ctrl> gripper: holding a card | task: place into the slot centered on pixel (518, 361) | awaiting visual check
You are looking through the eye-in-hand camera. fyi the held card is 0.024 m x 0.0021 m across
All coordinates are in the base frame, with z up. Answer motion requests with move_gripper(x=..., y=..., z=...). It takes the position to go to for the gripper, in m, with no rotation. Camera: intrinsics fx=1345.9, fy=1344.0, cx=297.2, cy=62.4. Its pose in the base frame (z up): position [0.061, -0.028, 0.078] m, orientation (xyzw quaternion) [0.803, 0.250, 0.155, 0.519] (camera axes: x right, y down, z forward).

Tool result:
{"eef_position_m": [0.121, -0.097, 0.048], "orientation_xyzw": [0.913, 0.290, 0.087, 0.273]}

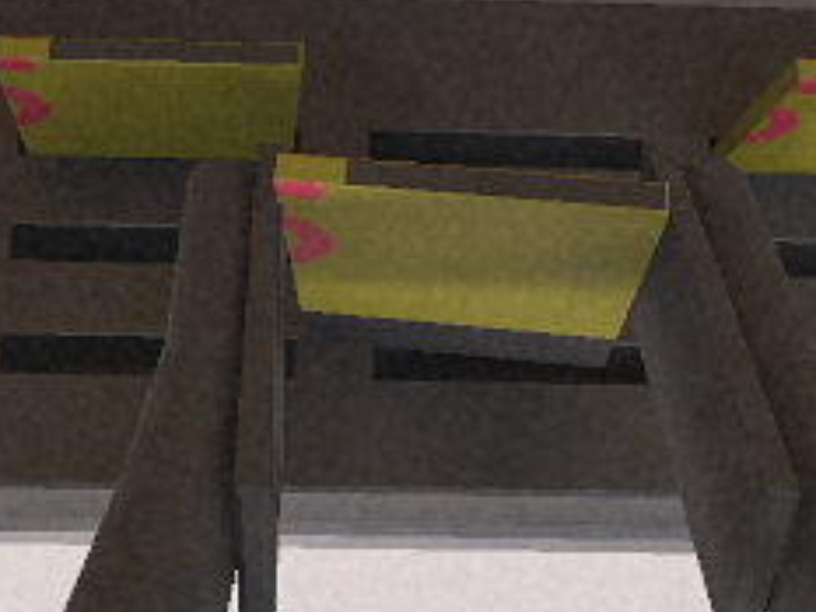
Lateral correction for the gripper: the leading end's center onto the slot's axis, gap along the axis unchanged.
move_gripper(x=0.126, y=-0.094, z=0.048)
